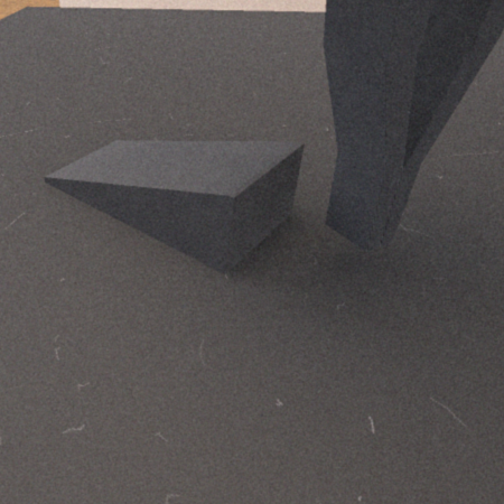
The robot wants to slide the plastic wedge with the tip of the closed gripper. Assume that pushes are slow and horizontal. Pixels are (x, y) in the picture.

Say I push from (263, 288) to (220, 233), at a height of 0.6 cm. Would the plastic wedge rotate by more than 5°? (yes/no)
no
